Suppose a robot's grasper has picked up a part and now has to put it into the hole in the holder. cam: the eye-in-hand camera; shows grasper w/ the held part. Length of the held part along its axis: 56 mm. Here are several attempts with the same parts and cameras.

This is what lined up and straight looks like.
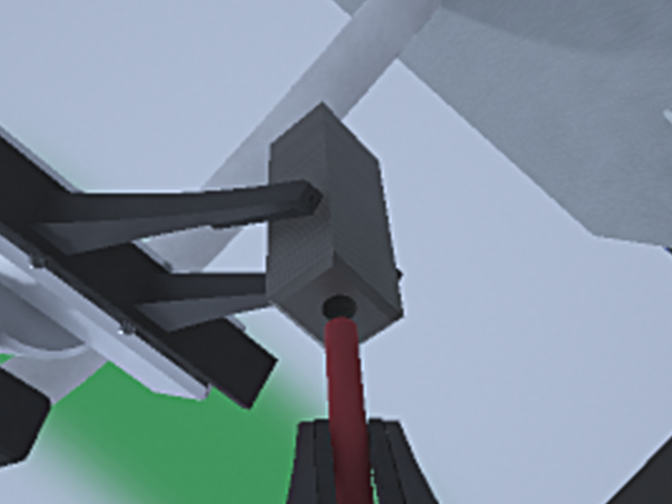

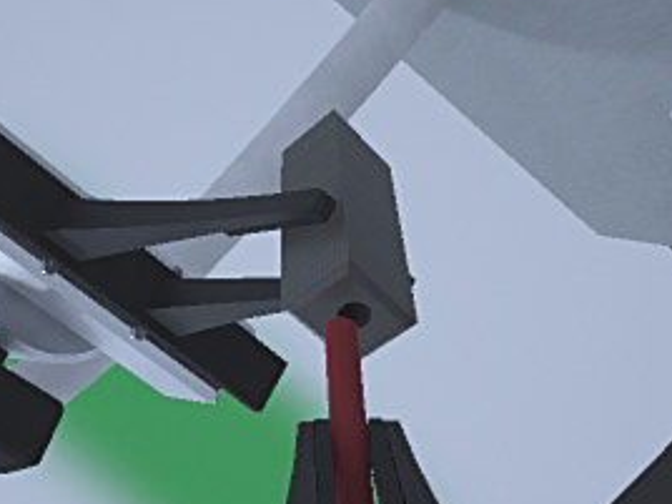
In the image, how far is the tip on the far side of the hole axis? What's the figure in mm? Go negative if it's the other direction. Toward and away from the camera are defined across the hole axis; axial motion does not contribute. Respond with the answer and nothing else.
-2.3

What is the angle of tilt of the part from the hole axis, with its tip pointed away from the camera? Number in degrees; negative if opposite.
0

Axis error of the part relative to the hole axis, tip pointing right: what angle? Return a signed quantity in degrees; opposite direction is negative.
0
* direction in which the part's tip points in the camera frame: [0.01, -0.65, 0.76]

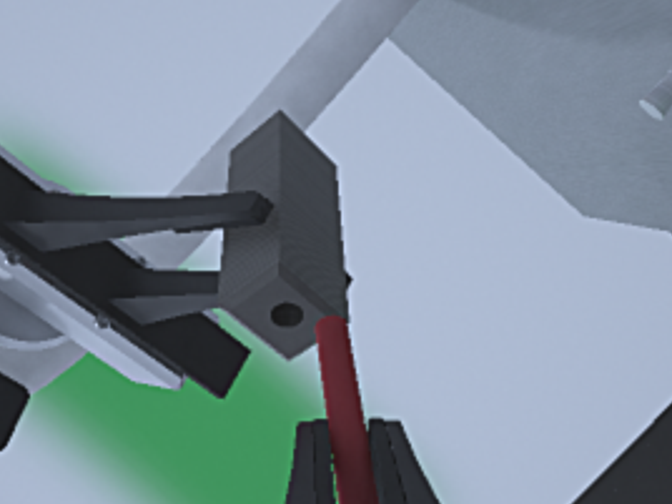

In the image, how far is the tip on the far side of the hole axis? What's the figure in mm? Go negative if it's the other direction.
-6.6

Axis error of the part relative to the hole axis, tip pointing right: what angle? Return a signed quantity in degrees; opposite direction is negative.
-4
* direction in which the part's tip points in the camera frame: [-0.06, -0.67, 0.74]

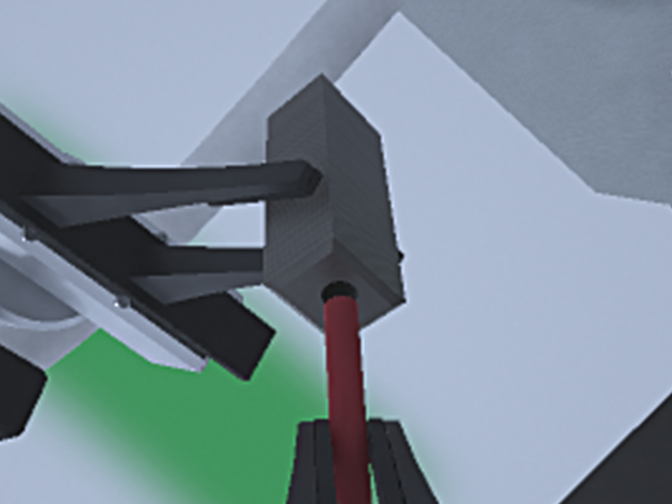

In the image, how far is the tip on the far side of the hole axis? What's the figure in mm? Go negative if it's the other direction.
-1.8

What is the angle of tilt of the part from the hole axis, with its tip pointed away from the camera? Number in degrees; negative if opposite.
-13
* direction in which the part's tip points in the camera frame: [-0.01, -0.83, 0.55]

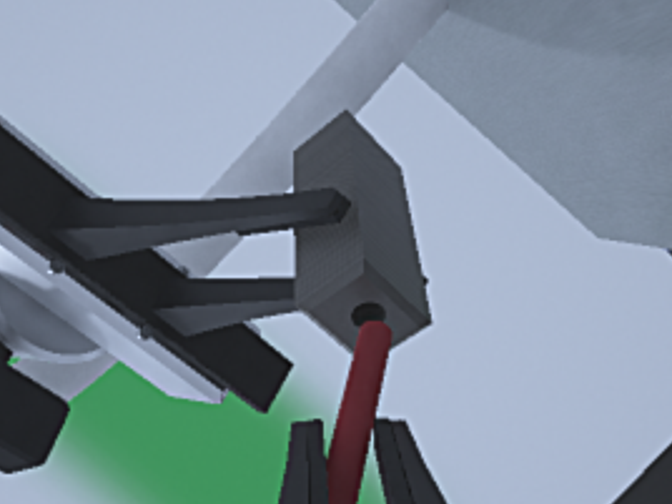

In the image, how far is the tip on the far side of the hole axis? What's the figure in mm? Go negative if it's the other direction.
-1.3

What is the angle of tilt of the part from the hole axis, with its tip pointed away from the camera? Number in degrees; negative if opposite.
3

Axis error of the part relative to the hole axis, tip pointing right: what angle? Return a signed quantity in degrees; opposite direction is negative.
13
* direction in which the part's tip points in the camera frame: [0.23, -0.63, 0.74]

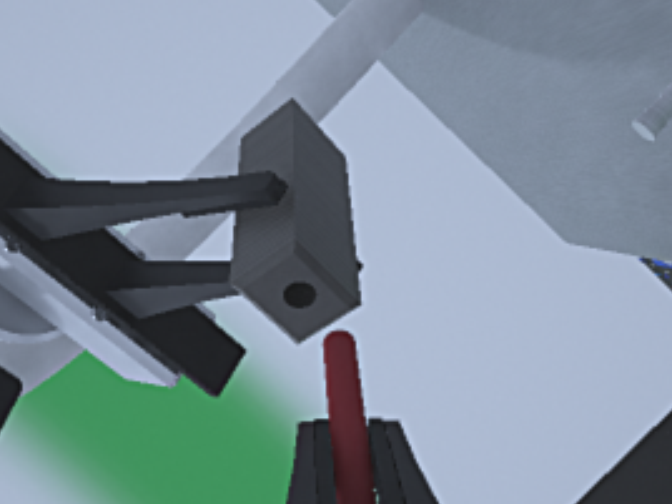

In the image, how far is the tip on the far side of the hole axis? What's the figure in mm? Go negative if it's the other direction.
1.0

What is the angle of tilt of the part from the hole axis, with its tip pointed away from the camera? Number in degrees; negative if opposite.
8

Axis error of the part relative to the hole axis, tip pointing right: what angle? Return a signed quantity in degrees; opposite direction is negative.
-1
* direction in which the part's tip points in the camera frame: [0.00, -0.55, 0.84]

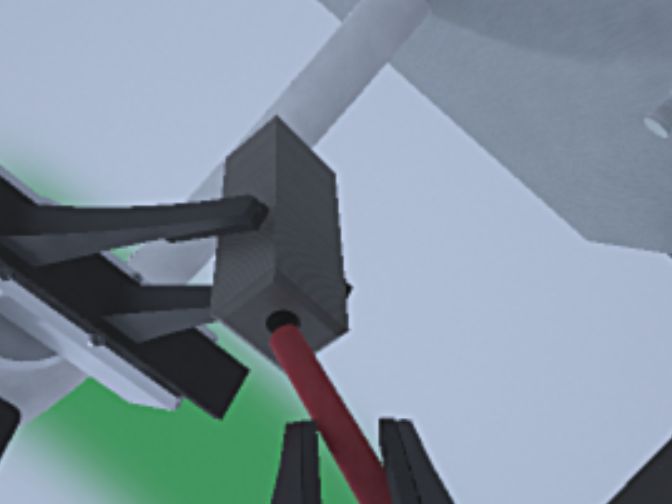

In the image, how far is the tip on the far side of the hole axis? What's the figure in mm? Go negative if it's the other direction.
-1.3

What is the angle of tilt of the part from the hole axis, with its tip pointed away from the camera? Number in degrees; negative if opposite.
1

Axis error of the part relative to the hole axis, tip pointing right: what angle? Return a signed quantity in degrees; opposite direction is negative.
-20
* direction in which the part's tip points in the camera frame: [-0.34, -0.59, 0.73]

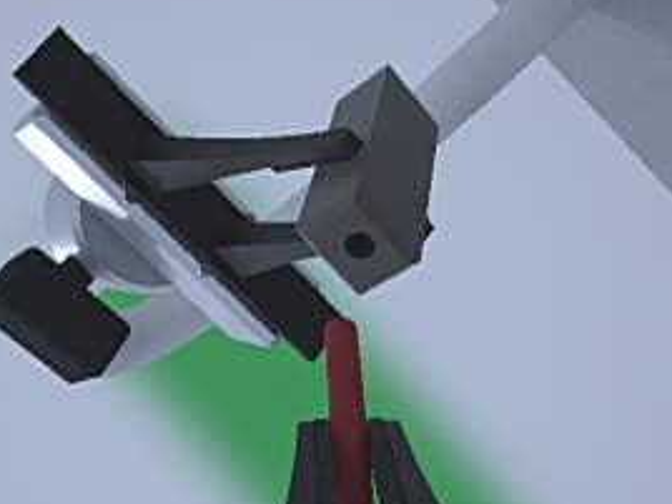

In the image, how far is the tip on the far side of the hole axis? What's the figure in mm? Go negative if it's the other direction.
0.0

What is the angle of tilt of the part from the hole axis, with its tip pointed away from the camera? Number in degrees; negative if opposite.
2

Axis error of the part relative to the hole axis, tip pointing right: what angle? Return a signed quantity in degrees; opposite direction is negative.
-11
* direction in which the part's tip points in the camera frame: [0.01, -0.65, 0.76]
